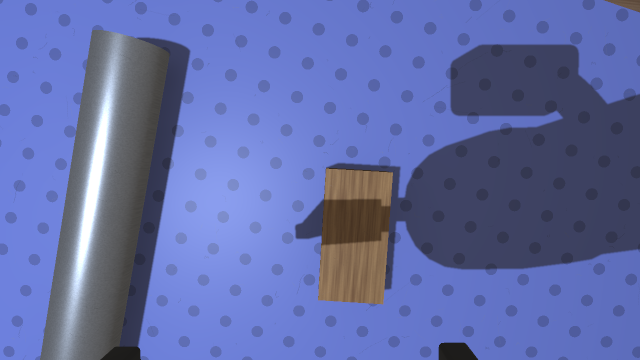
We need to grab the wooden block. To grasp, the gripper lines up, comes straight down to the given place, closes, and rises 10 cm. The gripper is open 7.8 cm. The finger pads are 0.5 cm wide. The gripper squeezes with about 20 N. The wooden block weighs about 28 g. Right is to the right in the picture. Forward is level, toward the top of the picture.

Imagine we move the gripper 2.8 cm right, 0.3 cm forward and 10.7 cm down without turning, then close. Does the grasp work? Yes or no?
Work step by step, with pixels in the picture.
Open fingertips: (289, 245) and (426, 243)
Their height above the table: 0.4 cm
Way in: clear.
The fingers overlap it by 1.5 cm from their tips.
Width at the pads: 3.4 cm
Once gripped, the pads press on it head-on.
Weight: about 28 g
Center of mass: (353, 233), 0.8 cm horizontally from the middle of where it's gripped
The pads can hold that.
Answer: Yes

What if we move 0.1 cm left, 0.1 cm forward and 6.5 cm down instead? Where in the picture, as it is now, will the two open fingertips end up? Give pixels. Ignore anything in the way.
(215, 273) and (389, 271)

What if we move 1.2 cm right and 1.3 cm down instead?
(202, 334) and (462, 331)

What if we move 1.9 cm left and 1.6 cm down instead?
(108, 329) and (360, 326)
